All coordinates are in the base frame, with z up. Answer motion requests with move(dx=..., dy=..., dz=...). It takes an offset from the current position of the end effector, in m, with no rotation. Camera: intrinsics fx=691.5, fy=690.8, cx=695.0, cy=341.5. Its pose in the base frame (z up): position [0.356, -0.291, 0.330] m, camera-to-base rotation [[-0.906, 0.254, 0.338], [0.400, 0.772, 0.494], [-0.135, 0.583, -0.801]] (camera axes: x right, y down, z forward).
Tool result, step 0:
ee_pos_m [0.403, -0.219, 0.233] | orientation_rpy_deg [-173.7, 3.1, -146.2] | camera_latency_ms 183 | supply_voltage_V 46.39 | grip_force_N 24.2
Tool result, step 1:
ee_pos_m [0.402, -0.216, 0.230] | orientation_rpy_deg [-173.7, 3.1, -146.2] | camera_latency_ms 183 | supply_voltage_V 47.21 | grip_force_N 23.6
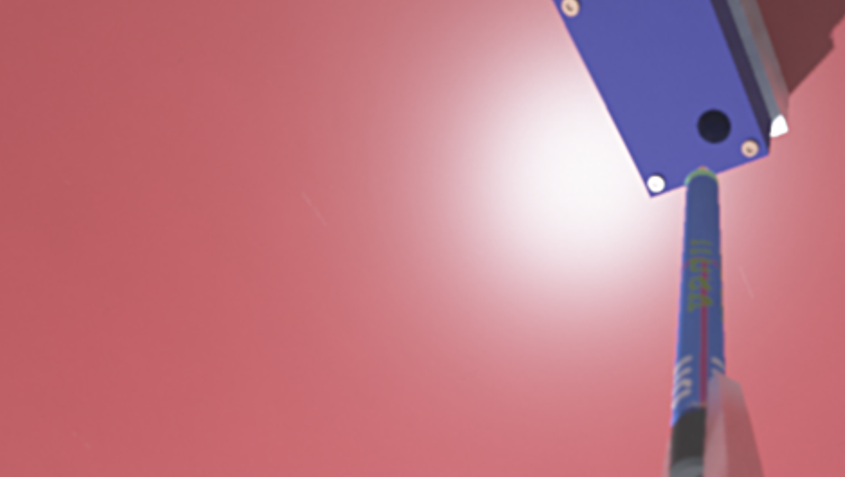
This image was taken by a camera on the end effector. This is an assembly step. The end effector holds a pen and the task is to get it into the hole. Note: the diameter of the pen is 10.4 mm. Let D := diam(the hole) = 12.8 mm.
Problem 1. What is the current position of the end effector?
[0.402, -0.216, 0.230]

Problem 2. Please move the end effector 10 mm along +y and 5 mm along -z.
move(dx=0.000, dy=0.010, dz=-0.005)
